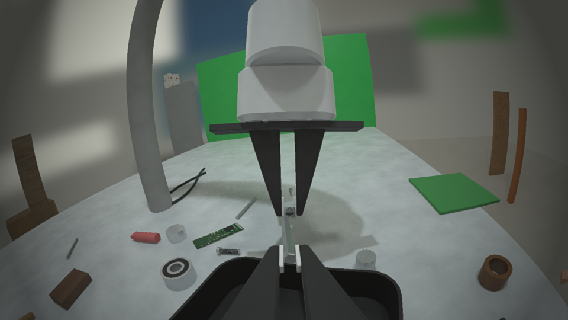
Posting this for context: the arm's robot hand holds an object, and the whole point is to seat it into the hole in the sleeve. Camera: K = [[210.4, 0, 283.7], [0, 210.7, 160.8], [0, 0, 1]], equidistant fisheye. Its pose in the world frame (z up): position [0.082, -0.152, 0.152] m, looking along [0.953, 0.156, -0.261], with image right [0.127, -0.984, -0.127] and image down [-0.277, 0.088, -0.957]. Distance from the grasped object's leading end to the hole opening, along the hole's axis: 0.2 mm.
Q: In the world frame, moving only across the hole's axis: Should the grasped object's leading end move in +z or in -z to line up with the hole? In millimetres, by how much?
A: 4 mm +z
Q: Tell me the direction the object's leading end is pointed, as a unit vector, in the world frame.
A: [0.94, 0.19, -0.27]
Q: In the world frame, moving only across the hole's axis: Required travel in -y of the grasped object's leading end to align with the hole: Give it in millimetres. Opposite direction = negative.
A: +4
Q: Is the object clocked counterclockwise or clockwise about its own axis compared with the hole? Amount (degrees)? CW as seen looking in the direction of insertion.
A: Unclear from this view: probably between 6 degrees clockwise and 25 degrees counterclockwise. I'd look again from closer, or from another side.
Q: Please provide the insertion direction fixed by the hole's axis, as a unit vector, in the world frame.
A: [0.95, 0.17, -0.27]
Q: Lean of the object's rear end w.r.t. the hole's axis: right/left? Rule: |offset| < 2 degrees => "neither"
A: neither
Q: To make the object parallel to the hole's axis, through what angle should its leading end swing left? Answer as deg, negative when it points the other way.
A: -1
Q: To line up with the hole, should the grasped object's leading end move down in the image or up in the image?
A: up
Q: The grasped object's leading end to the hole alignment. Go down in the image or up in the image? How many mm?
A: 5 mm up
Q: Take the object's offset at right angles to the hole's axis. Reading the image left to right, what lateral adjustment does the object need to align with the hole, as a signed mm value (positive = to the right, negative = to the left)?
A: +4 mm
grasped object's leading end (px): (285, 219)
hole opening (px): (289, 213)
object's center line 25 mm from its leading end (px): (286, 229)
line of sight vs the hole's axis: 13 degrees
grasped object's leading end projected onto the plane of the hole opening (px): (285, 219)
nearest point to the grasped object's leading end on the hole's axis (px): (289, 213)
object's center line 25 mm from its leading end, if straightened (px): (285, 229)
